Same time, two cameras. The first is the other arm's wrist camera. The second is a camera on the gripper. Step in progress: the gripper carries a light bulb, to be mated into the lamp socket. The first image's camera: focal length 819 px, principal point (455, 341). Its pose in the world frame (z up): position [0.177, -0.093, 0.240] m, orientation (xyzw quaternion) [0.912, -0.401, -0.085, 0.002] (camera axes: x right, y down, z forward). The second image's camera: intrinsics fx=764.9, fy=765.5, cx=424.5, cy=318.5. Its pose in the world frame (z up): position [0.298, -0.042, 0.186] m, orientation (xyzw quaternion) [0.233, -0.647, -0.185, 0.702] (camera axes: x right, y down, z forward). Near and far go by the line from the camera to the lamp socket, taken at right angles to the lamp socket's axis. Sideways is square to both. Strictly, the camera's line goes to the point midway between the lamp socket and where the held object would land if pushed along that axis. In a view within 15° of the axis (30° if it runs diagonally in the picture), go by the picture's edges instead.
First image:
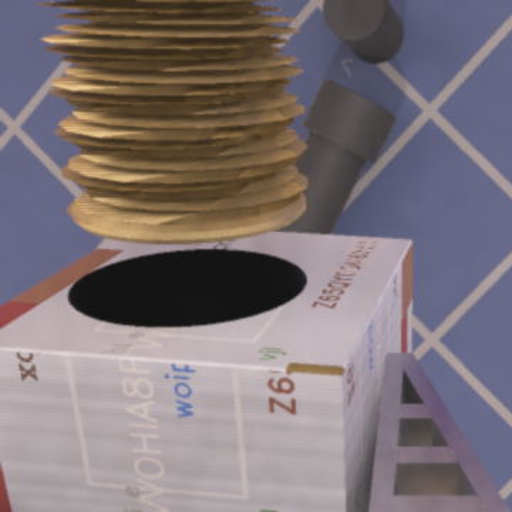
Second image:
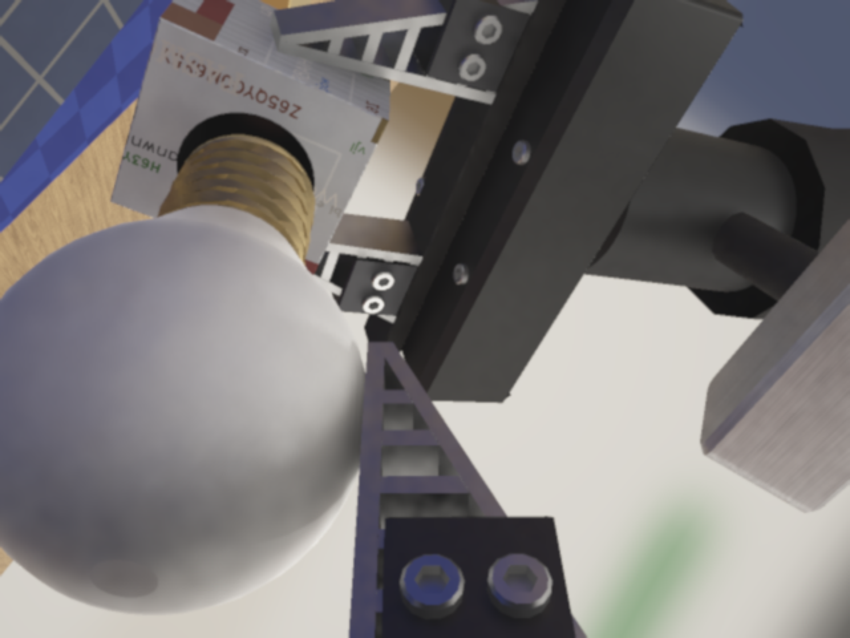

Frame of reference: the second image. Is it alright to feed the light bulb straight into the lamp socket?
Not yet. Move the light bulb 1.3 mm left and 1.6 mm away from the camera. Then guide it straight in.
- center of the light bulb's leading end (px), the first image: (194, 213)
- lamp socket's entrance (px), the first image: (191, 283)
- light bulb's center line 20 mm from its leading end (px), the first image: (174, 23)
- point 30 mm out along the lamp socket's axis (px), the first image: (162, 11)
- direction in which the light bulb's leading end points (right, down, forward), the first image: [-0.03, 0.91, 0.41]
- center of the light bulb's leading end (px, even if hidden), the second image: (247, 194)
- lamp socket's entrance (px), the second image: (246, 176)
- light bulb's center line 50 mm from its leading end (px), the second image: (189, 377)
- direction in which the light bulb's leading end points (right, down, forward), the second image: [-0.02, -0.63, 0.78]
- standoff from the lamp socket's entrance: 8.9 mm
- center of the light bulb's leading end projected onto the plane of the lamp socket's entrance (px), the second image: (255, 172)
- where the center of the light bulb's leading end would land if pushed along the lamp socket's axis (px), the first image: (201, 287)
